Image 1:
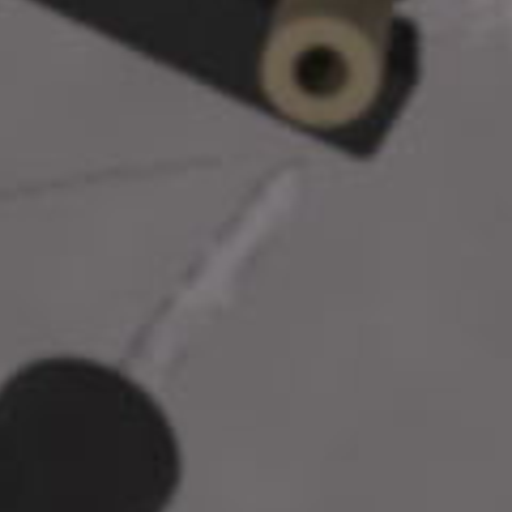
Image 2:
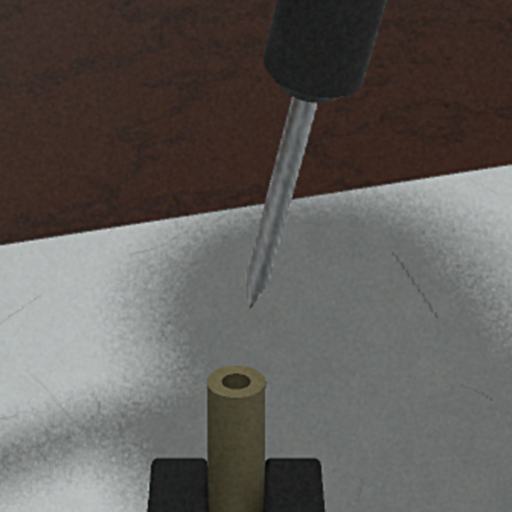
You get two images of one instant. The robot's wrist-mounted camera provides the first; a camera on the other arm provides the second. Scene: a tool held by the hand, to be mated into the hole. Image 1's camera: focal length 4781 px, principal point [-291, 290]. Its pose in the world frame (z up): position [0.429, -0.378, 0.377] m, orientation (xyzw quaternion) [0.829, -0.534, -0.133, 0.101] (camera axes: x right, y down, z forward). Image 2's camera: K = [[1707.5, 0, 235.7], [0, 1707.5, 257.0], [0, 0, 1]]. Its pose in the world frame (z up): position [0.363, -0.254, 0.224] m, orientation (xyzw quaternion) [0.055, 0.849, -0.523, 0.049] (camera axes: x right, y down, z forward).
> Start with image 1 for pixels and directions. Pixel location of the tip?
[301, 161]

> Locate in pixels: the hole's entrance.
[320, 71]

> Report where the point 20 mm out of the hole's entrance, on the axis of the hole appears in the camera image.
[283, 222]

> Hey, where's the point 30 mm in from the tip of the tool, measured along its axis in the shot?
[83, 448]

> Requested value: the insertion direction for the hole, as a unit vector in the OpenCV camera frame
[0.20, -0.41, 0.89]

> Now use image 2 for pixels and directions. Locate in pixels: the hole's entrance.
[236, 381]

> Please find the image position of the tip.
[249, 307]

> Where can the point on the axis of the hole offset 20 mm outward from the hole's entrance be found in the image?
[236, 212]

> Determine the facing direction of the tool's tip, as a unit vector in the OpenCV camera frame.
[-0.19, 0.76, 0.62]

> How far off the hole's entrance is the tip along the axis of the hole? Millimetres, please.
8.8 mm

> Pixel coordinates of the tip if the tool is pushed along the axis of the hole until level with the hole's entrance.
[249, 378]

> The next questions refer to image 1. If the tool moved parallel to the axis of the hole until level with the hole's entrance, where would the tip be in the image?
[317, 98]

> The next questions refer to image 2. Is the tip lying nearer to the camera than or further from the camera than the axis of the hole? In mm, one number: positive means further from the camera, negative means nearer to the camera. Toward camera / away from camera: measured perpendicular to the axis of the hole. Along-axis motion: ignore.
0.5

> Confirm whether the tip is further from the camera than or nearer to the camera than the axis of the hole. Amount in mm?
Further, 0.5 mm

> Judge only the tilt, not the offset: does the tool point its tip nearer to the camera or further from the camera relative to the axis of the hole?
Further

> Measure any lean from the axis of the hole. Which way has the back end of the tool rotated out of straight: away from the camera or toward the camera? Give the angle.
Toward the camera, 10°

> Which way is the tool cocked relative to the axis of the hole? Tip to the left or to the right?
Left

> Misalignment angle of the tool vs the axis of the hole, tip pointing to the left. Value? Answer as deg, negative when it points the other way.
11
